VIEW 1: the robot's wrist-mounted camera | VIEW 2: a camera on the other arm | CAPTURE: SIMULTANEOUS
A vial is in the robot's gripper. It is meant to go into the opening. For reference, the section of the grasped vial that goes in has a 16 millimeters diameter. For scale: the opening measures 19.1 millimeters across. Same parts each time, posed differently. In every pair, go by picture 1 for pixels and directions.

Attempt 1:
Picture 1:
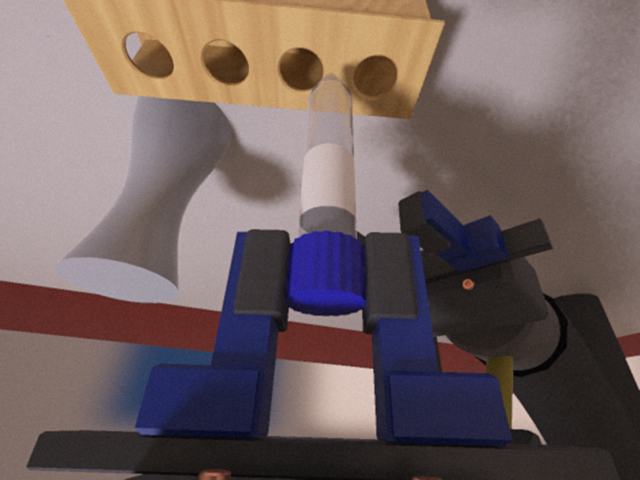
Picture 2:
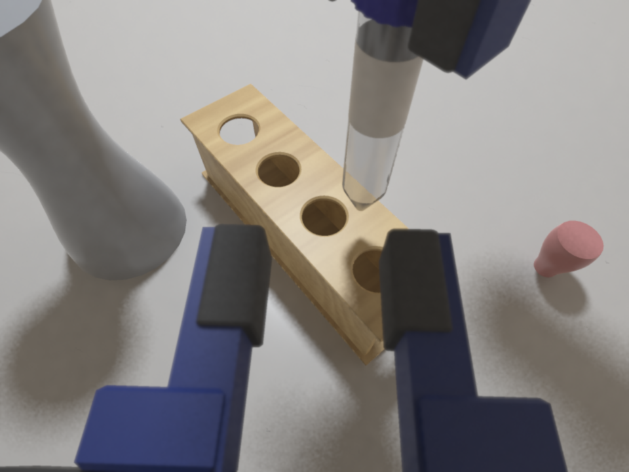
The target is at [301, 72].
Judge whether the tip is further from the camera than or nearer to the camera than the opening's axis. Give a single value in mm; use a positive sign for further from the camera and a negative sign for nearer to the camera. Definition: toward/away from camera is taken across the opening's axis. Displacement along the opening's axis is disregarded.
-8

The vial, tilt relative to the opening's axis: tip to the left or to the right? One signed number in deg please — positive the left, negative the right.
1
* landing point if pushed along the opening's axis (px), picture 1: [332, 57]

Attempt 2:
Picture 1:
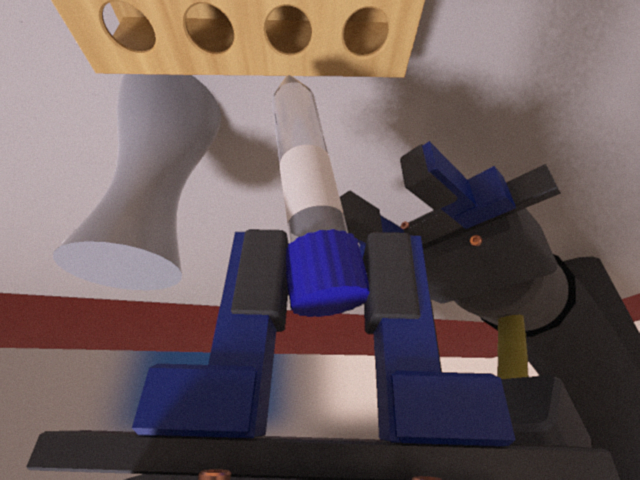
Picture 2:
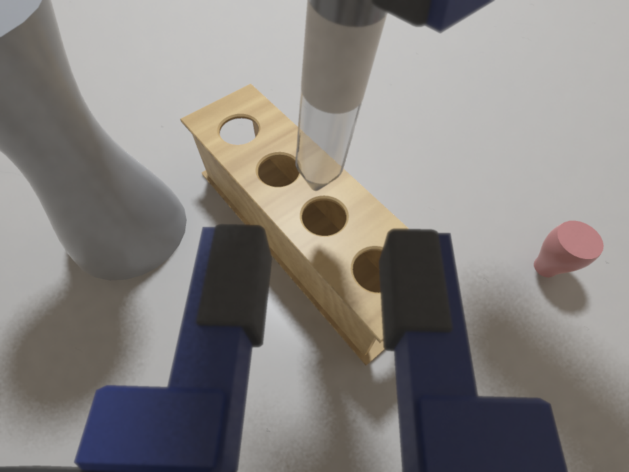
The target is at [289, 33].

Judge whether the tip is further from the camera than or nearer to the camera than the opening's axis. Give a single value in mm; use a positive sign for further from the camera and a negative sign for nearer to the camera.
5

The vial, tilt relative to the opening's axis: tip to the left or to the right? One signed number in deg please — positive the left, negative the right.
7
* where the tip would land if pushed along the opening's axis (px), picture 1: [290, 45]

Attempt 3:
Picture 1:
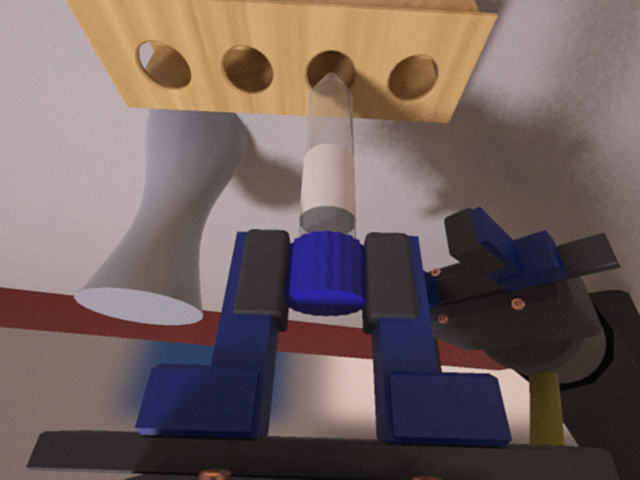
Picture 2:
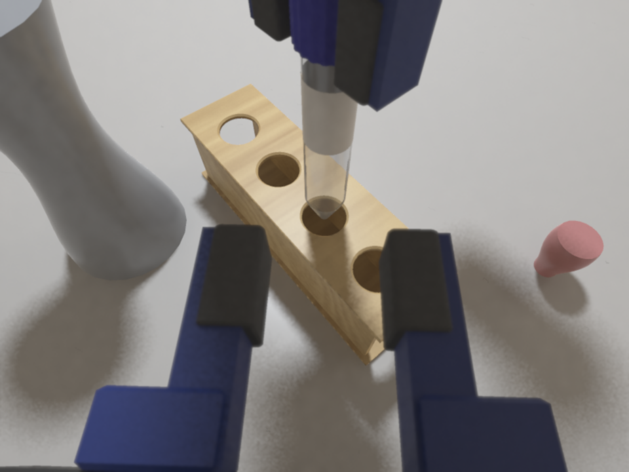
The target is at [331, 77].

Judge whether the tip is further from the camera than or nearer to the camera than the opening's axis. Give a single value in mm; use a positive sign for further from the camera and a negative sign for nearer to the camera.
0

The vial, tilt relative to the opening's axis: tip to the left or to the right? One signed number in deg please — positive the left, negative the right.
0
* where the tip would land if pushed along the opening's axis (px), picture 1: [331, 77]

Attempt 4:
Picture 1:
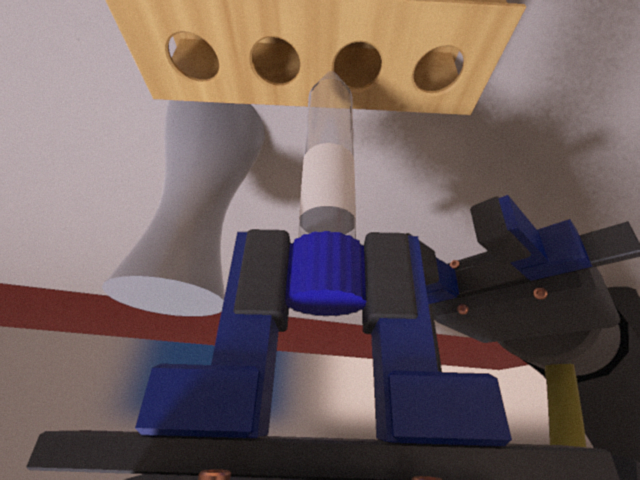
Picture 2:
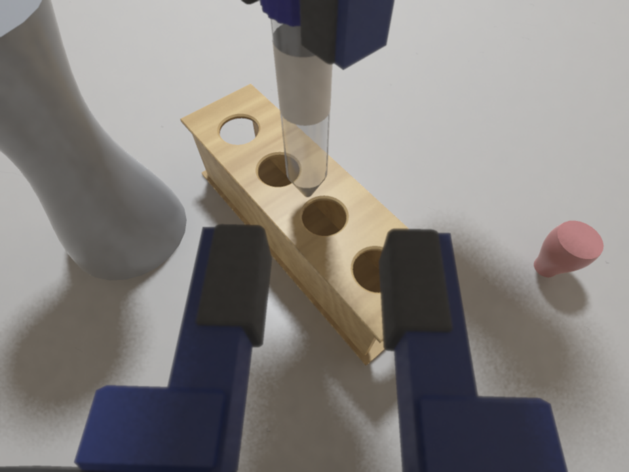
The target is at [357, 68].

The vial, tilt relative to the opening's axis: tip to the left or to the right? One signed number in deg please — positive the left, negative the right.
0
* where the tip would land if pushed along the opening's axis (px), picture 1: [331, 68]

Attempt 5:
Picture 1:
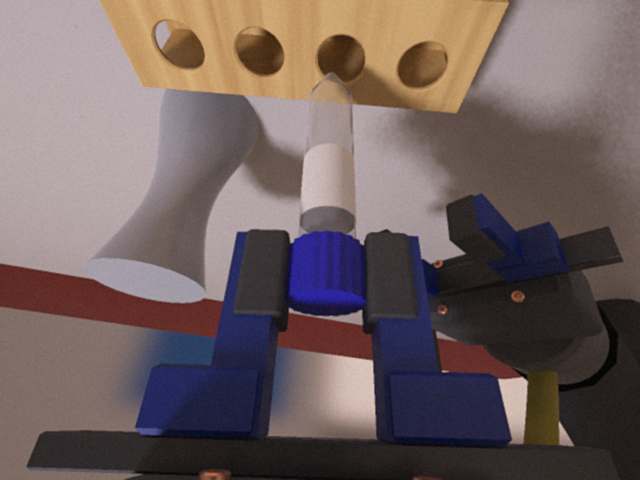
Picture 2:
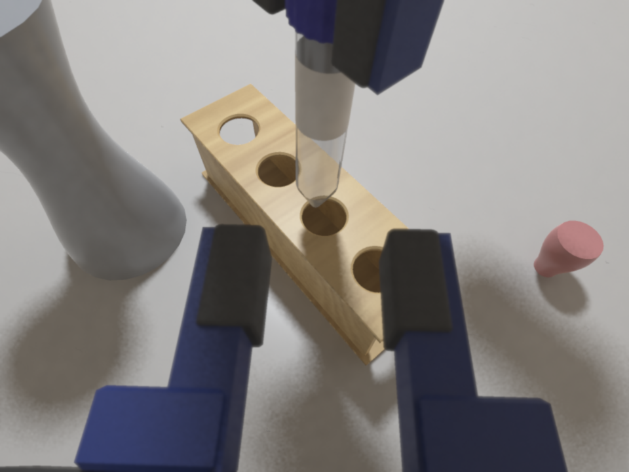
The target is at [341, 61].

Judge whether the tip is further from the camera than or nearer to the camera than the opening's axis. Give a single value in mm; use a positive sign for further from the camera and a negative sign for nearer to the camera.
2

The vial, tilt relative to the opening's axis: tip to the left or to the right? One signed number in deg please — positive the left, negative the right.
3
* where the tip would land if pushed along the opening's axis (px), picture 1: [332, 66]
